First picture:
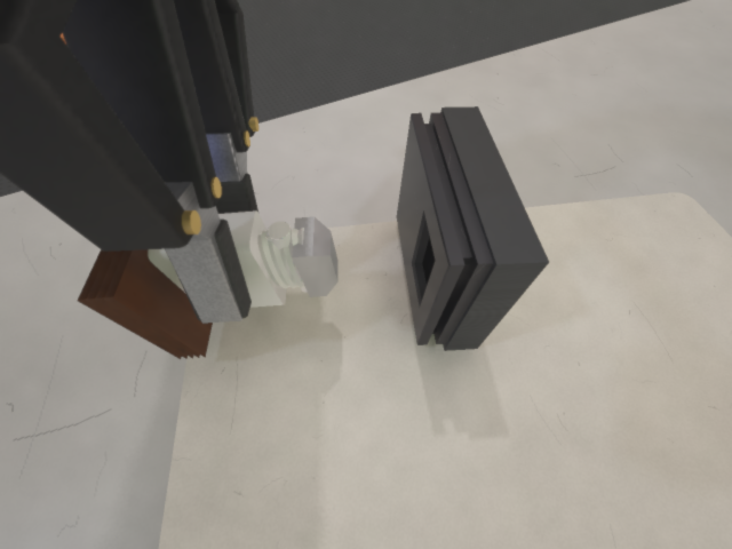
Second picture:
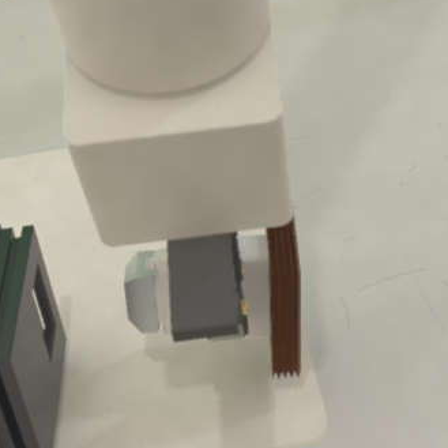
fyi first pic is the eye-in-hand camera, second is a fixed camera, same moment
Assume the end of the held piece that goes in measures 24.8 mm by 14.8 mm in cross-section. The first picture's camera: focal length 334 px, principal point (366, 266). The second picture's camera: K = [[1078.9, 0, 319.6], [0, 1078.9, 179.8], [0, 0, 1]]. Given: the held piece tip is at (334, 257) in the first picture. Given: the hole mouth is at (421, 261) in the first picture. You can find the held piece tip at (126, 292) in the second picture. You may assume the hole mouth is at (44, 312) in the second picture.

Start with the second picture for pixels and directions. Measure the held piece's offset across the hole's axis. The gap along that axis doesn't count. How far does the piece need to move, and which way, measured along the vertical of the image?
3.1 mm toward the bottom
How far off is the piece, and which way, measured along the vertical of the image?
3.1 mm toward the top
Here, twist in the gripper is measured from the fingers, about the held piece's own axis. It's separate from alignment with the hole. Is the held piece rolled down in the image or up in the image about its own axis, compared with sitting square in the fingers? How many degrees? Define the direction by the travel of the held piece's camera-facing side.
Up, 19°
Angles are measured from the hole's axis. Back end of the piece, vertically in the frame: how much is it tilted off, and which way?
5°, down
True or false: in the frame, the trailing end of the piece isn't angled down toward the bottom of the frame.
False
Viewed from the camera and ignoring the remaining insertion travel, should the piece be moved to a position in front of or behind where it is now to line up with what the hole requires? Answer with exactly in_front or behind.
behind
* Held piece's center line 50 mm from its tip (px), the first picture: (185, 269)
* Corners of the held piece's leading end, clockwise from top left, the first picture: (330, 231), (337, 259), (337, 282), (330, 255)
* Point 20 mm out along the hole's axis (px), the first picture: (363, 264)
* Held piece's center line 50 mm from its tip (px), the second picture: (270, 286)
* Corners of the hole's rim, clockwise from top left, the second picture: (38, 265), (55, 324), (50, 359), (32, 299)
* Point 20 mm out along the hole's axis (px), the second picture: (101, 305)
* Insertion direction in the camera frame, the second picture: [-0.99, 0.12, -0.04]
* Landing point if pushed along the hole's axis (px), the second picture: (41, 303)
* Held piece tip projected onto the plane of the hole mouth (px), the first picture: (423, 253)
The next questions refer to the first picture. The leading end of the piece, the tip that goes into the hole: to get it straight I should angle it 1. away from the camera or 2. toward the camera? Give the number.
1
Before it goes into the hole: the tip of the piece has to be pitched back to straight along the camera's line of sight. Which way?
Away from the lens
